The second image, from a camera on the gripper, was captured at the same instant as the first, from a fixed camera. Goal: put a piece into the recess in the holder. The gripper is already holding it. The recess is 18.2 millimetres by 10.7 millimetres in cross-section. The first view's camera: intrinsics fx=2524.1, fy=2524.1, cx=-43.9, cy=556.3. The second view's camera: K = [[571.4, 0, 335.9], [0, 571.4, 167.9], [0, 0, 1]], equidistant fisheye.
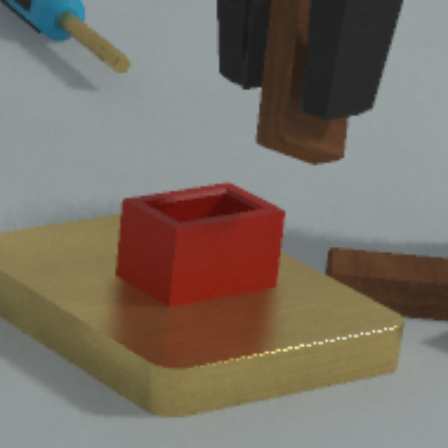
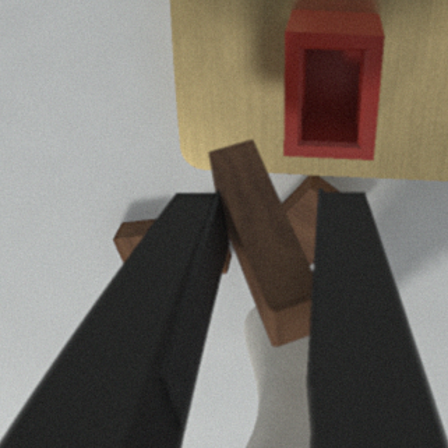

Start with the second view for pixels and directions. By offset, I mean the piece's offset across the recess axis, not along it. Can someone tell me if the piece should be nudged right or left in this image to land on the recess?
It should be nudged right.
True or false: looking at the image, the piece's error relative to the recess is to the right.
False
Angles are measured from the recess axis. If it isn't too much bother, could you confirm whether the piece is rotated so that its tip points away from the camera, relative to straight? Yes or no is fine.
No
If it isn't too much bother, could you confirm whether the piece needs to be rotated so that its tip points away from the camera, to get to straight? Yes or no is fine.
Yes
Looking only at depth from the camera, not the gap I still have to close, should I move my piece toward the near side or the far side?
Toward the near side.
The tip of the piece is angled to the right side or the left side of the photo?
It is angled to the left side.
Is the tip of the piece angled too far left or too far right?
Too far left
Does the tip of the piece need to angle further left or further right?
Further right
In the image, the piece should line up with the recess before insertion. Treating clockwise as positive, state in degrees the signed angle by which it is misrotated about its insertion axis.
-4°
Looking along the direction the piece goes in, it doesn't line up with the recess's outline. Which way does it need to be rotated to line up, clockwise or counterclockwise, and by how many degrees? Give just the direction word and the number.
clockwise 4
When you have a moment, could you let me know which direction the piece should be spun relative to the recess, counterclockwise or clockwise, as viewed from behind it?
Clockwise
